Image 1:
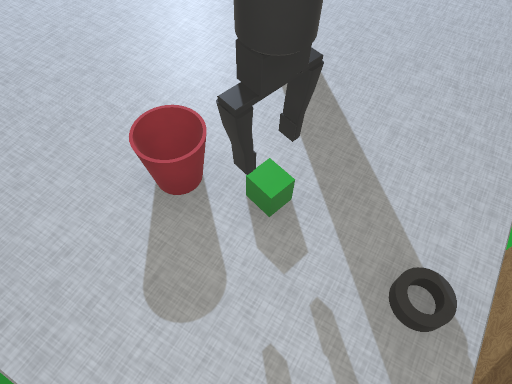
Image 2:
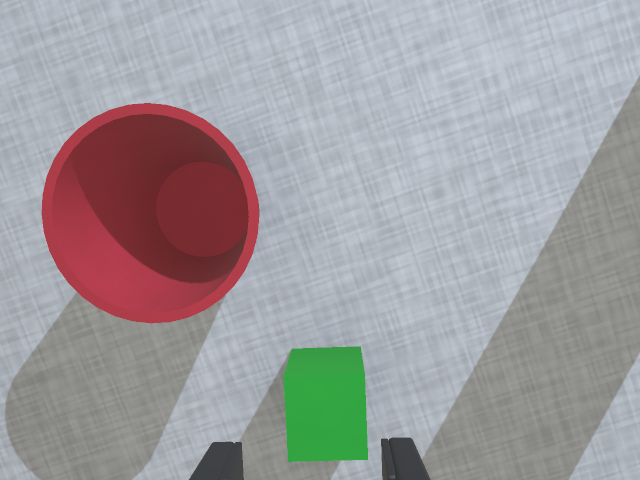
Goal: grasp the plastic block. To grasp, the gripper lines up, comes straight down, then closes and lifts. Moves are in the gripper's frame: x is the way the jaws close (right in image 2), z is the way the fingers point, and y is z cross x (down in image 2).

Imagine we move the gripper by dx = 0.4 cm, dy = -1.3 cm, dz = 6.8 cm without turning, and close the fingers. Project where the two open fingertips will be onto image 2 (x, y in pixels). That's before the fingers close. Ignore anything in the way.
[278, 361] and [376, 358]

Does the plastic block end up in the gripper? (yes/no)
yes

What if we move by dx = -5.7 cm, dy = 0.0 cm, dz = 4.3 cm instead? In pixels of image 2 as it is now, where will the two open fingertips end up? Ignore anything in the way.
[126, 416] and [234, 413]

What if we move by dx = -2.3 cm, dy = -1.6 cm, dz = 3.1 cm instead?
[196, 387] and [312, 384]
